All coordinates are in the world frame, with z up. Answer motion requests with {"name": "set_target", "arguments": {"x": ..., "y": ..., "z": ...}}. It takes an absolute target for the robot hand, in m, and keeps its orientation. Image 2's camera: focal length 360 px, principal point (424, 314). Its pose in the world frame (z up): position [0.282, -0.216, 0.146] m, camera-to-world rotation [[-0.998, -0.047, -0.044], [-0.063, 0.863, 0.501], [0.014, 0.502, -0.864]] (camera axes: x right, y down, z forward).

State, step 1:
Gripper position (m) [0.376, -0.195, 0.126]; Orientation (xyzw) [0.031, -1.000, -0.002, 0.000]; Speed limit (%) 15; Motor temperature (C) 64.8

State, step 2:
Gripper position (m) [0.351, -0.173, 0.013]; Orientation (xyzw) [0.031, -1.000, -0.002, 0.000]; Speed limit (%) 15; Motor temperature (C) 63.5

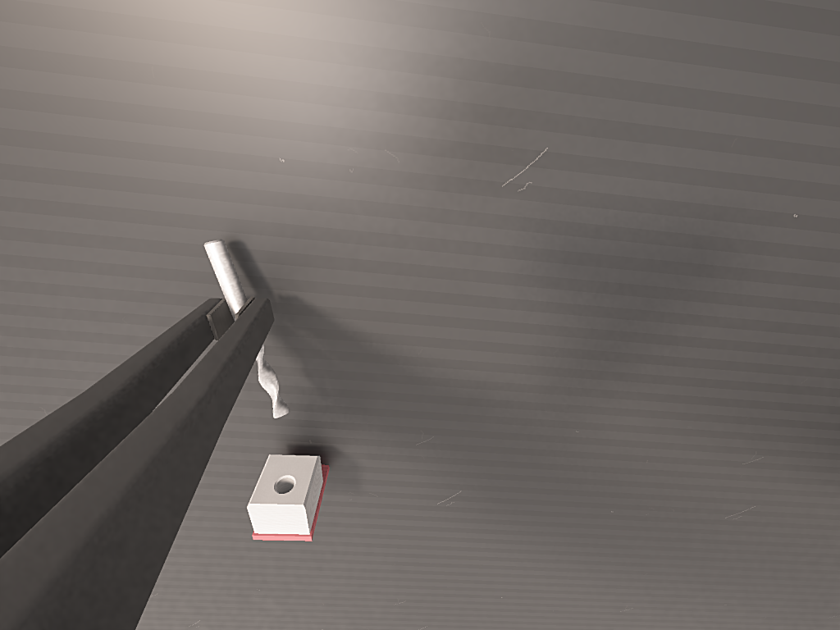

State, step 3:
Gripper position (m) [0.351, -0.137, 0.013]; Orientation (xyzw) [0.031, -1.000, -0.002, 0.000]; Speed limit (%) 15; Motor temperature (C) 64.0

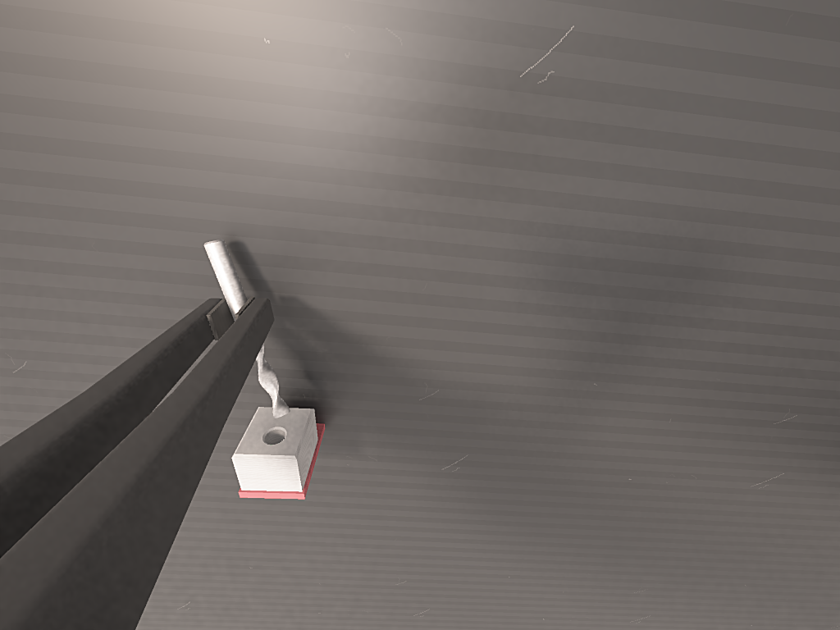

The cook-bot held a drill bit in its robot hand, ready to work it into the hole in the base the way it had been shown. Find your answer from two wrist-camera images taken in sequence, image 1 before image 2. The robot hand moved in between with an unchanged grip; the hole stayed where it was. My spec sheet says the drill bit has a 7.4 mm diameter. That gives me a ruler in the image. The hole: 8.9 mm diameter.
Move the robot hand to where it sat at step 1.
{"name": "set_target", "arguments": {"x": 0.376, "y": -0.195, "z": 0.126}}

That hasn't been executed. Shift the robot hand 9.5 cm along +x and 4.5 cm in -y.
{"name": "set_target", "arguments": {"x": 0.446, "y": -0.182, "z": 0.013}}
